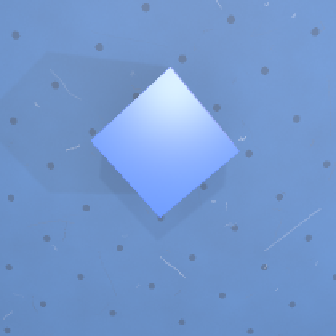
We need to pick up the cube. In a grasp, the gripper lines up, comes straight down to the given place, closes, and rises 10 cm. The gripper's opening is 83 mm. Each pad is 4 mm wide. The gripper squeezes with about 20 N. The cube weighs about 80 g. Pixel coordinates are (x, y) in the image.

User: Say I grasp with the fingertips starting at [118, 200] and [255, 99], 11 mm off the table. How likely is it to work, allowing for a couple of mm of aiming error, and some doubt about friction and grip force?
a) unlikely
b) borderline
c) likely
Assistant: c
